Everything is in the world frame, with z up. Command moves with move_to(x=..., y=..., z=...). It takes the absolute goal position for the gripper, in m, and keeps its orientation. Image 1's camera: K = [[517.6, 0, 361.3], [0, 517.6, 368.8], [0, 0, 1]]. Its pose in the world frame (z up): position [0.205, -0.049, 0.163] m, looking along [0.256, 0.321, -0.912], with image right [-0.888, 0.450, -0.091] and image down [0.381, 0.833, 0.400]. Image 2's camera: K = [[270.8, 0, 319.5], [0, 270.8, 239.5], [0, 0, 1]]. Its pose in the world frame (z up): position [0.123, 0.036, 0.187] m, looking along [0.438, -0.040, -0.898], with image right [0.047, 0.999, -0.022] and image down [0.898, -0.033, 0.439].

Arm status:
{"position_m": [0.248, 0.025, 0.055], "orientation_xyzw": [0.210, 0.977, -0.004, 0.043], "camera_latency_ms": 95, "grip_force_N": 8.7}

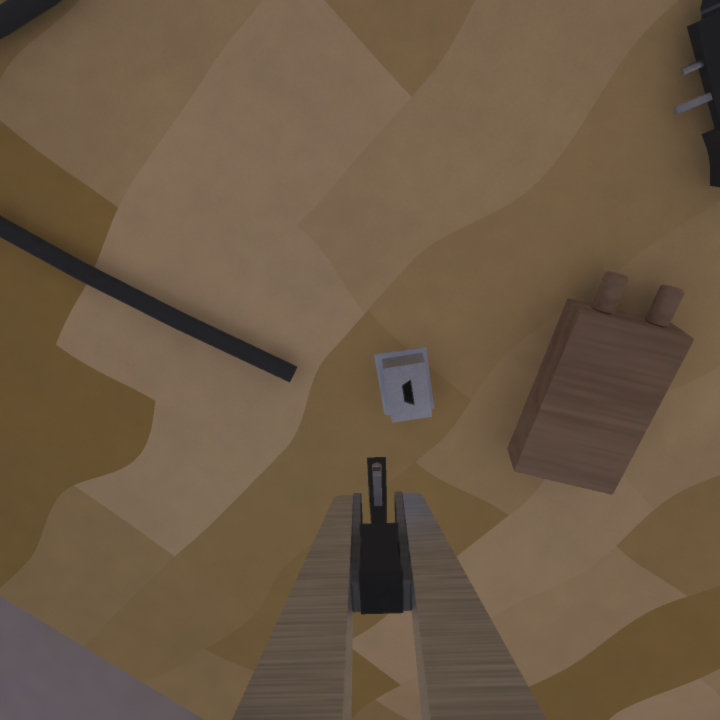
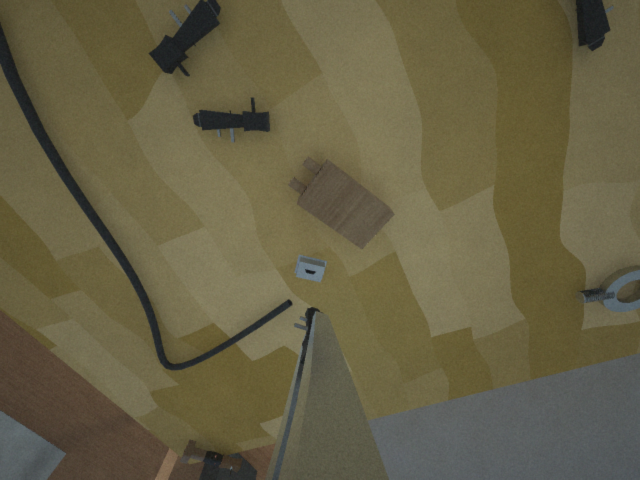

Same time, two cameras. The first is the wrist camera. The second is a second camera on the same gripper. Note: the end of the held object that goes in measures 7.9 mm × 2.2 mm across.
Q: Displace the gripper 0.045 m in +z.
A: move_to(x=0.248, y=0.025, z=0.100)

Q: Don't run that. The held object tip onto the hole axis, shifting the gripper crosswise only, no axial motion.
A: move_to(x=0.234, y=0.022, z=0.054)
